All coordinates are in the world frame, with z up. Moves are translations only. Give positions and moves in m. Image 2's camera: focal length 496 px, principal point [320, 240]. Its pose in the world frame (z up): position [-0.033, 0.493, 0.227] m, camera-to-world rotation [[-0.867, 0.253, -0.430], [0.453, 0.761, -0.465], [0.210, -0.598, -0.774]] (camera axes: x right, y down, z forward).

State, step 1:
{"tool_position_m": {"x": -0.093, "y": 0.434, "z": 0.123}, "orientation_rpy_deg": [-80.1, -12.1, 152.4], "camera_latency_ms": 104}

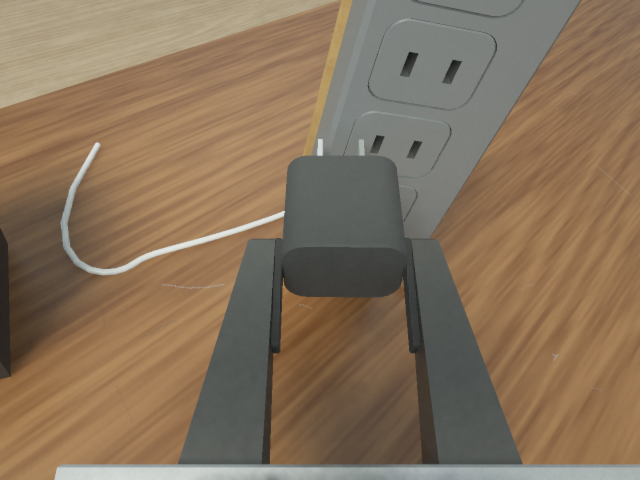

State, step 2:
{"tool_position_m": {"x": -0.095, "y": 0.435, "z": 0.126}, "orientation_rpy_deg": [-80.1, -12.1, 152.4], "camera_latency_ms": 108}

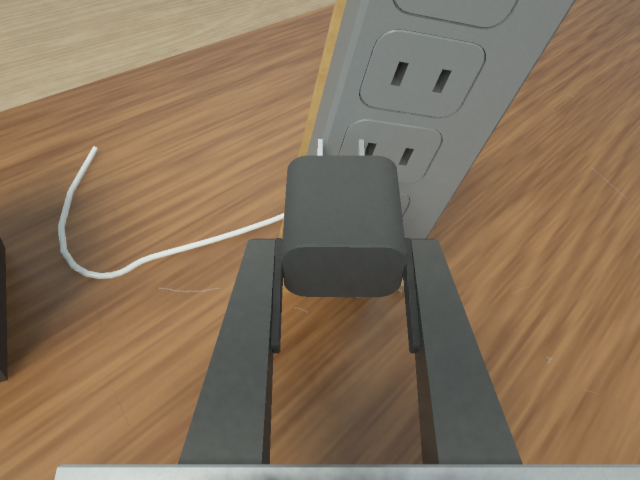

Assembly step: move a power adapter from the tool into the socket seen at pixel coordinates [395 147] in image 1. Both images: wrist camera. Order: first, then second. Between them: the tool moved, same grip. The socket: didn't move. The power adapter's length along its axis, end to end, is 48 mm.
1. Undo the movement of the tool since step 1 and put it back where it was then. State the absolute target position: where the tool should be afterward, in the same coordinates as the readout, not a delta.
{"x": -0.093, "y": 0.434, "z": 0.123}
